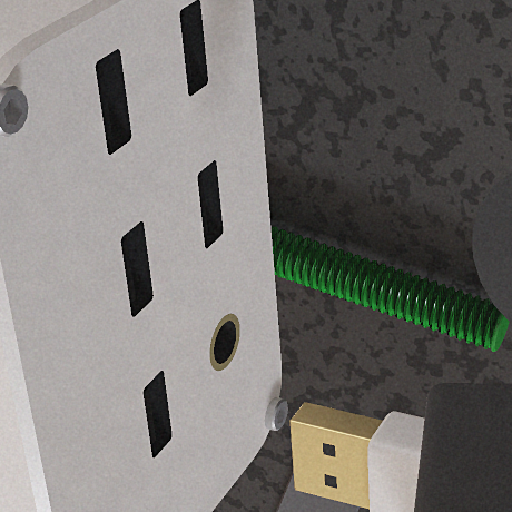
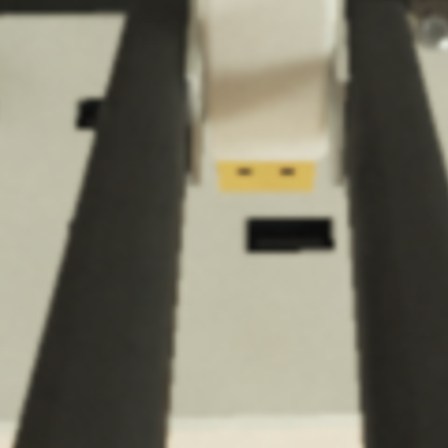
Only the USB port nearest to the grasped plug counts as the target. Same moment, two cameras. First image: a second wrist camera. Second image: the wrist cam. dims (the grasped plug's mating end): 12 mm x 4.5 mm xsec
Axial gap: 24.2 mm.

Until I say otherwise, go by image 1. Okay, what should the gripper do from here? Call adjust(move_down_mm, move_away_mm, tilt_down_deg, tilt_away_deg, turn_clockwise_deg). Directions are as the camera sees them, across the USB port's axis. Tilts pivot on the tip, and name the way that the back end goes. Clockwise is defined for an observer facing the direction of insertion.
adjust(0.7, 4.4, 1, 0, -1)
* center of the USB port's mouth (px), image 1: [158, 414]
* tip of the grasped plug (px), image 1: [299, 445]
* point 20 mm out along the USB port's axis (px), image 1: [282, 446]
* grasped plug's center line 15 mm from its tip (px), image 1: [401, 471]
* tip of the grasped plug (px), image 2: [266, 175]
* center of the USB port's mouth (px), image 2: [289, 234]
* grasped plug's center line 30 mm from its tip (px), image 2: [266, 53]
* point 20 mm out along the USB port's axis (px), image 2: [292, 170]
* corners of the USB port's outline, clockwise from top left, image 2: [243, 217], [333, 215], [335, 252], [244, 253]
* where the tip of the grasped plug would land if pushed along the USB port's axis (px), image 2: [264, 253]
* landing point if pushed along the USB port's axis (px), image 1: [144, 405]
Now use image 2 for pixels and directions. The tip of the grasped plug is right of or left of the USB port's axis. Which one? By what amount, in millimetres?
left, 3 mm
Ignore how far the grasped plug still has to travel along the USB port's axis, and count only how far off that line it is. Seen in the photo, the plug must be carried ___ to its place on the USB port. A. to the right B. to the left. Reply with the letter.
A
